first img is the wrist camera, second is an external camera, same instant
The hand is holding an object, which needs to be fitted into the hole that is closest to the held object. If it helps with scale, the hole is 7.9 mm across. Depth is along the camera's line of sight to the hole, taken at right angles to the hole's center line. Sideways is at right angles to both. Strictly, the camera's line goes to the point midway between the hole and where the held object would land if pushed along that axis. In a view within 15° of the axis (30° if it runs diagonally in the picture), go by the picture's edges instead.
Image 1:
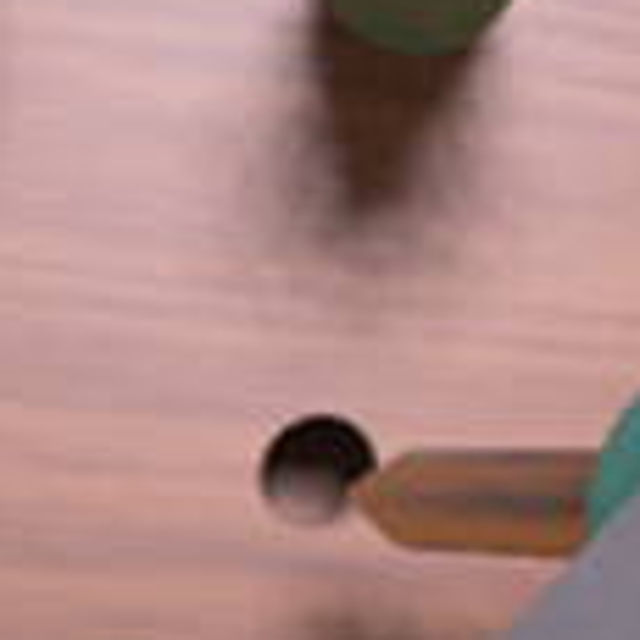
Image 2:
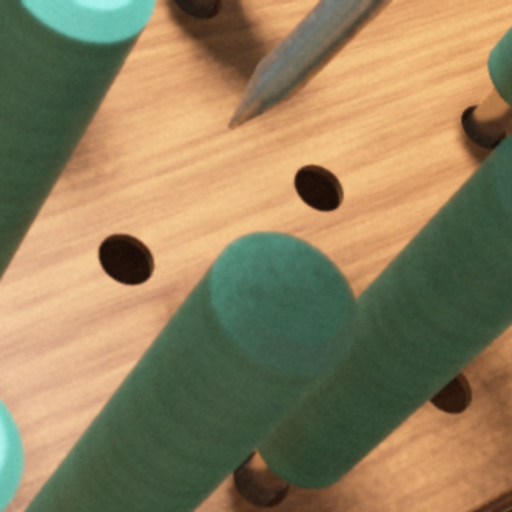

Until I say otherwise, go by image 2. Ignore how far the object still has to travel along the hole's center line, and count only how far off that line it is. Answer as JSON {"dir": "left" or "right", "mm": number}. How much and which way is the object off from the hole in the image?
{"dir": "right", "mm": 1.3}
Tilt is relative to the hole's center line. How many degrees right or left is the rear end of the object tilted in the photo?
9° right.
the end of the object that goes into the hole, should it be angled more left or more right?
right
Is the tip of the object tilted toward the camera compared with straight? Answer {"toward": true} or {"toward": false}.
{"toward": true}
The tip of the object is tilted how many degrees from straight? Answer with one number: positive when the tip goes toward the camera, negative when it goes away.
+20°
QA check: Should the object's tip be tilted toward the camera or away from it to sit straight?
The tip should be tilted 20° away from the camera.
